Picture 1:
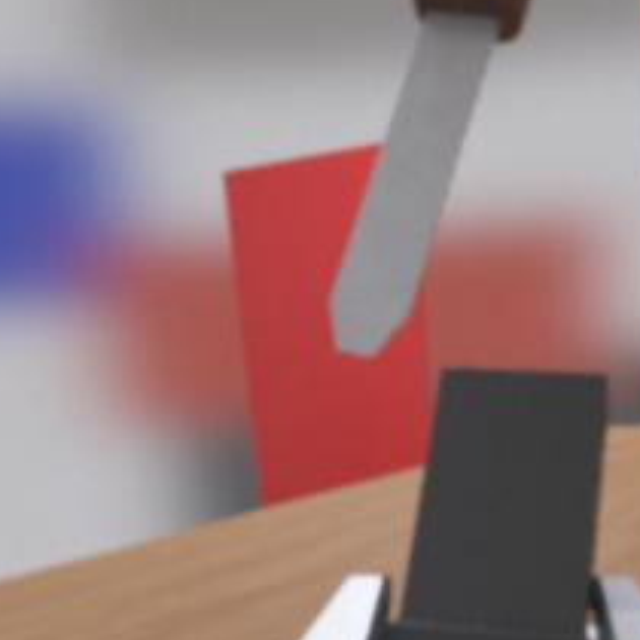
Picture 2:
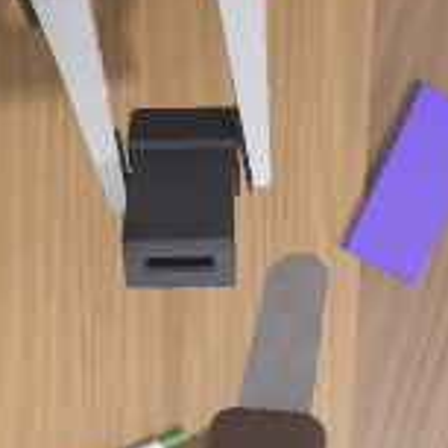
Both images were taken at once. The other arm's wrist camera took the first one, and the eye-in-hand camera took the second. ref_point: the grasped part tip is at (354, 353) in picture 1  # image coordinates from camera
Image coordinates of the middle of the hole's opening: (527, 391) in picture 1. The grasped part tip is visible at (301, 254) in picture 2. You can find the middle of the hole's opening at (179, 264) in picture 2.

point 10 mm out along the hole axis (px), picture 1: (534, 338)
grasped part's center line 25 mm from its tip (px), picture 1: (398, 219)
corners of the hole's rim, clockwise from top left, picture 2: (146, 260), (211, 258), (212, 268), (147, 270)
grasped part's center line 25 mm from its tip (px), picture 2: (291, 311)
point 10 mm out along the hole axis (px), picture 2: (177, 290)
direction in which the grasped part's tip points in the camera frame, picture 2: [0.13, -0.64, 0.76]
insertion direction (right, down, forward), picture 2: [-0.01, -0.73, 0.69]
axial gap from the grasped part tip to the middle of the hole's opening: 3.0 mm
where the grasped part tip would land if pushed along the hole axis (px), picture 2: (301, 246)
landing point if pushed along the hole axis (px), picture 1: (351, 369)
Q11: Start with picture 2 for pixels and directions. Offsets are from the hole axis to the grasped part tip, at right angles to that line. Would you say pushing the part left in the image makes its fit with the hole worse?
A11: No
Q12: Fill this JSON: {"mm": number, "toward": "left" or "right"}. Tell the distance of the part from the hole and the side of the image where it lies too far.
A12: {"mm": 27.8, "toward": "right"}
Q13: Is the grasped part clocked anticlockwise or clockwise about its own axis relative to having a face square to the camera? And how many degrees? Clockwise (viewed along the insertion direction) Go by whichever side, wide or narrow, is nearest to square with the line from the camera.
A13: anticlockwise, 7°
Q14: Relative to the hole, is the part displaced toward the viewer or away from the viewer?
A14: Toward the viewer
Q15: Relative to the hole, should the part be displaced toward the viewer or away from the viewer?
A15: Away from the viewer
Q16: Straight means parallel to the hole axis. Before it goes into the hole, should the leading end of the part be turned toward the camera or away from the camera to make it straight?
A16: toward
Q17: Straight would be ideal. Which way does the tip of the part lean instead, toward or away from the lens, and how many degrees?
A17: Away from the lens, 6°
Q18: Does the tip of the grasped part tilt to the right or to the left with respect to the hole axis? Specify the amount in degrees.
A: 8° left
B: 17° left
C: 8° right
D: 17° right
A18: C
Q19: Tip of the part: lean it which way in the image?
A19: Left
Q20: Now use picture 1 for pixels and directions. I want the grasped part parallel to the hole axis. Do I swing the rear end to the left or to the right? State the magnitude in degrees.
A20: left, 6°
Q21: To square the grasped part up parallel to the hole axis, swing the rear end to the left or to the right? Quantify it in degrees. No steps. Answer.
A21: left, 6°
